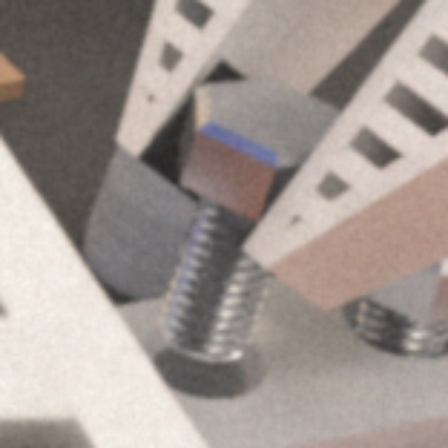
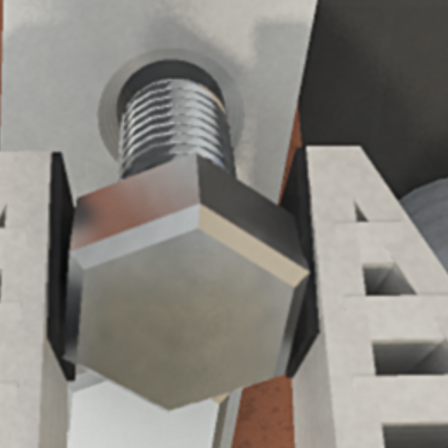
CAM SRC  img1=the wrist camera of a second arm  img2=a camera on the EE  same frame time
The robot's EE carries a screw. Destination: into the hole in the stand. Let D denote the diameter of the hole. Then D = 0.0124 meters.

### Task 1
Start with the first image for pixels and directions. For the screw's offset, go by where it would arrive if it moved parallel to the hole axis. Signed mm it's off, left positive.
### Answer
0.7 mm

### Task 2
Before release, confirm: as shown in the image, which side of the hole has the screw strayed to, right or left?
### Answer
Left

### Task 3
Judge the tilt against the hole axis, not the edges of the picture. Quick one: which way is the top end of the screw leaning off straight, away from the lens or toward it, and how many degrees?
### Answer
Away from the lens, 3°

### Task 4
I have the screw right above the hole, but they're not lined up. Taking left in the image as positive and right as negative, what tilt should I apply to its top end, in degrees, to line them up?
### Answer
3°

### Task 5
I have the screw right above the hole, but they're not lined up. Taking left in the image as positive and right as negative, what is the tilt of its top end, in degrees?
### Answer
-3°

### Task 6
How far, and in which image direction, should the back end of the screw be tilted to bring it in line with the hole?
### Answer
3° to the left
